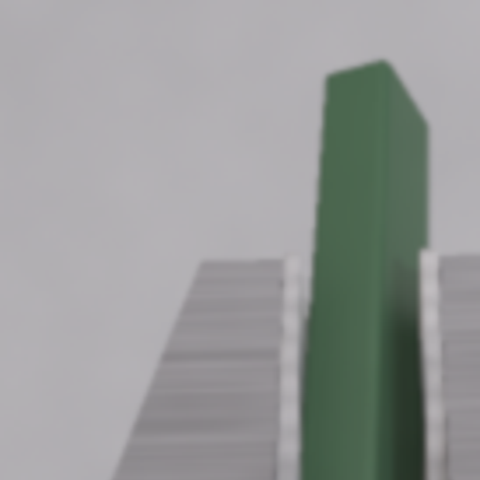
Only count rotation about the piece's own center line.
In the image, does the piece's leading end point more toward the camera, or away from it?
away

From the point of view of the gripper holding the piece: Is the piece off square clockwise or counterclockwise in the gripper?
counterclockwise

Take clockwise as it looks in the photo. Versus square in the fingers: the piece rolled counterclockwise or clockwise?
counterclockwise
